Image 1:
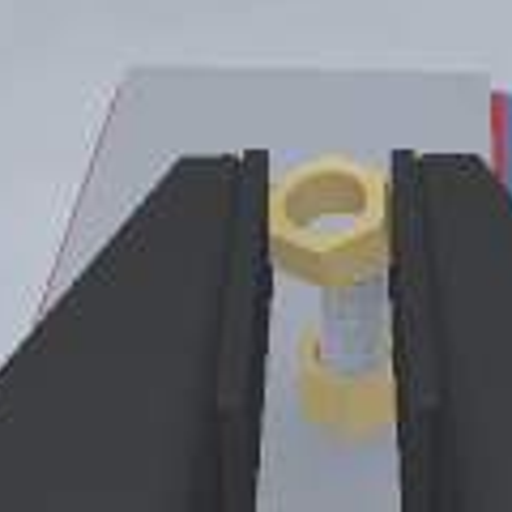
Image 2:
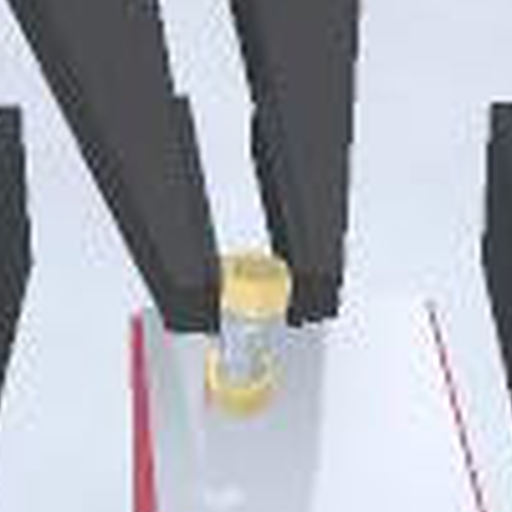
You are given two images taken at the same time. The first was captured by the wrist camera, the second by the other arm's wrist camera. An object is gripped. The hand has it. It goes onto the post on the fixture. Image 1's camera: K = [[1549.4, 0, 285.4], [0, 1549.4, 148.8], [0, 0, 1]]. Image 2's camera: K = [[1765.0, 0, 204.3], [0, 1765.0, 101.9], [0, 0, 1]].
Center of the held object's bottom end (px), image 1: (335, 242)
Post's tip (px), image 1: (352, 259)
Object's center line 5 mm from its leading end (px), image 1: (325, 202)
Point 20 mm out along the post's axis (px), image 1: (351, 53)
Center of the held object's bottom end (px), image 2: (251, 300)
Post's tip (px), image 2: (242, 319)
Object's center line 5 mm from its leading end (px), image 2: (256, 270)
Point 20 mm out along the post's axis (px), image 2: (245, 215)
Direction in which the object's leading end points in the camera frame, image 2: [-0.13, 0.90, 0.41]
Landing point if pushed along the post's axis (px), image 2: (250, 313)
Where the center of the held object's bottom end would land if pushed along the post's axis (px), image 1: (335, 267)

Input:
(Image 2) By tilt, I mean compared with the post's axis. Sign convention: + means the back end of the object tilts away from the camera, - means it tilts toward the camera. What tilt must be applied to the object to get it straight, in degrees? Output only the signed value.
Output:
-14

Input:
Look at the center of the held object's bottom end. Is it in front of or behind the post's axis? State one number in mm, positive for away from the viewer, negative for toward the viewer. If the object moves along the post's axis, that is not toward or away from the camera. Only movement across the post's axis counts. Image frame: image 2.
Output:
1

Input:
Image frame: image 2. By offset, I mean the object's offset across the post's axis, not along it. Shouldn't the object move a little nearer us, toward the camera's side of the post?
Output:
Yes

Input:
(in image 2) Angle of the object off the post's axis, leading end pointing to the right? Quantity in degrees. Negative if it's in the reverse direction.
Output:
-6

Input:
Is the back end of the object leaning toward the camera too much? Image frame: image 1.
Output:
Yes

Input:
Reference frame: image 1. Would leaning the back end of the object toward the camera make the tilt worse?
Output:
Yes
